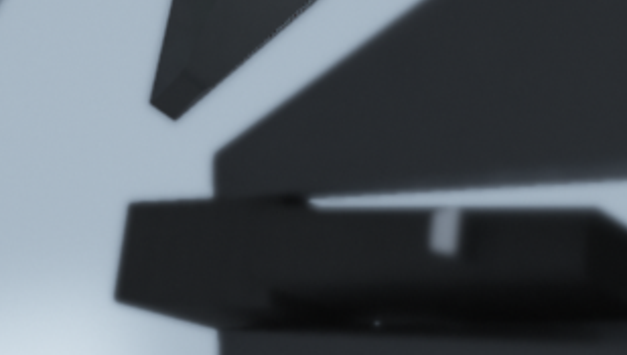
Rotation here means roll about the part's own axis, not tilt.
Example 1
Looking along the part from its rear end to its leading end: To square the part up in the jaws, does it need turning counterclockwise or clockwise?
Counterclockwise
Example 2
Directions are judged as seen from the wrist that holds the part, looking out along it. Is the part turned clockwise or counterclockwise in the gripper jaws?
Clockwise
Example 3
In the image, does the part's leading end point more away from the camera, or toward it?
Away
